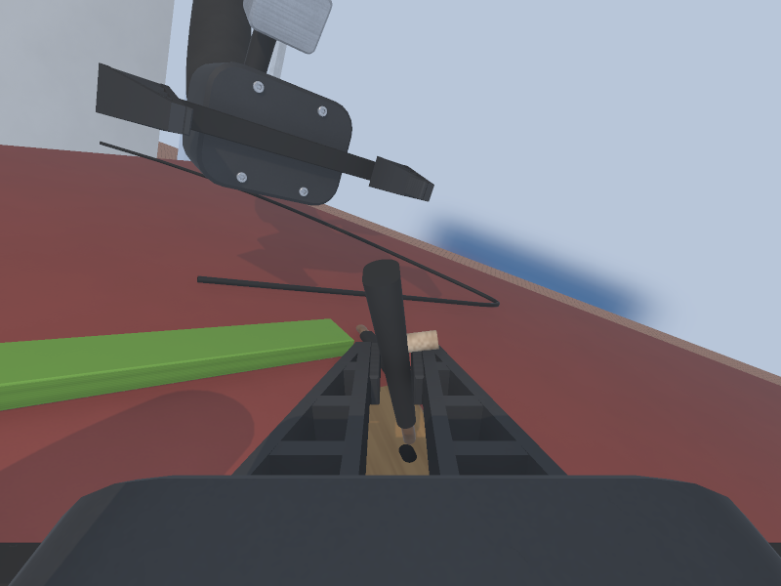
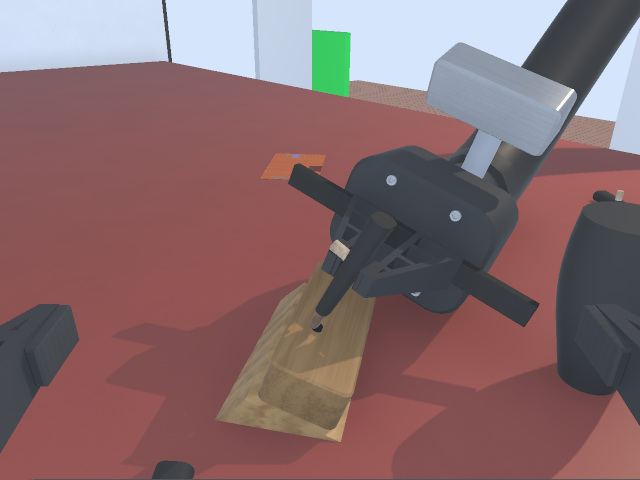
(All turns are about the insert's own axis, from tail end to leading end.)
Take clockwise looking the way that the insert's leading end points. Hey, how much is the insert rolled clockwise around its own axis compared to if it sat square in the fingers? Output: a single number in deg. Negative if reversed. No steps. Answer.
-0.7
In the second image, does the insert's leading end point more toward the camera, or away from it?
away
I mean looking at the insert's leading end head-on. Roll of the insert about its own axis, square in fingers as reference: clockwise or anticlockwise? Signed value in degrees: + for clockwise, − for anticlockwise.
+0.7
